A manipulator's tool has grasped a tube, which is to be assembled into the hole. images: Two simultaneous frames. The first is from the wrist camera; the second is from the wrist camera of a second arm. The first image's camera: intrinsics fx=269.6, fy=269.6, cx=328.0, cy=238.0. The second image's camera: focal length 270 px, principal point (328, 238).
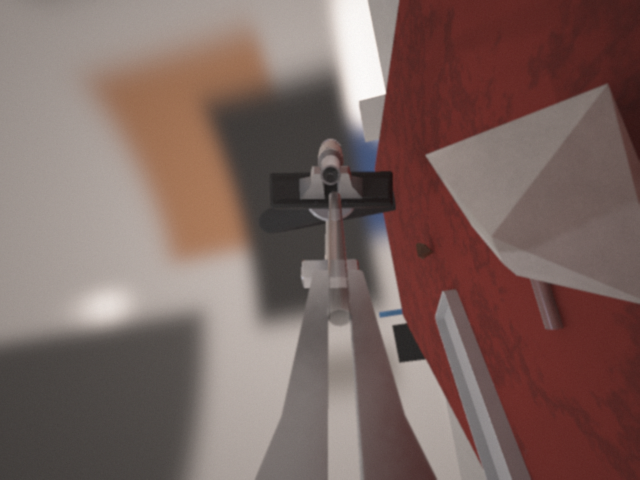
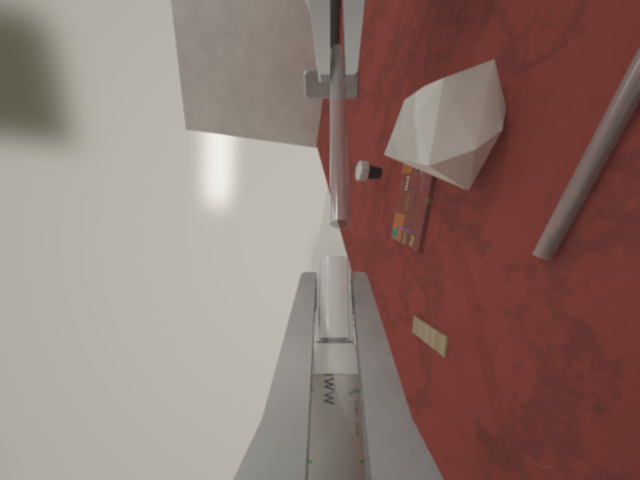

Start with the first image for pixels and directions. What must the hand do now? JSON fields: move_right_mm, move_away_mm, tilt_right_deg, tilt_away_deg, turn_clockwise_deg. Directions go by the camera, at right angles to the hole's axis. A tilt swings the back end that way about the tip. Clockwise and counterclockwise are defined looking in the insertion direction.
{"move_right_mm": -2.4, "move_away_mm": -12.1, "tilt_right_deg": 0, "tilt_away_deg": -1, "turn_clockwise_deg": 0}
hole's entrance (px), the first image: (330, 174)
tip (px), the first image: (334, 196)
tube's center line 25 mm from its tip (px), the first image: (335, 211)
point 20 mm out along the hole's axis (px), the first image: (330, 183)
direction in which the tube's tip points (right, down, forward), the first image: [0.00, -0.49, 0.87]
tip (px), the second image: (340, 224)
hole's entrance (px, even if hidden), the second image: (333, 261)
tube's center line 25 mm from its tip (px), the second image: (339, 172)
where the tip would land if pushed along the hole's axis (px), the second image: (341, 250)
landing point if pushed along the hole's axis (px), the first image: (334, 191)
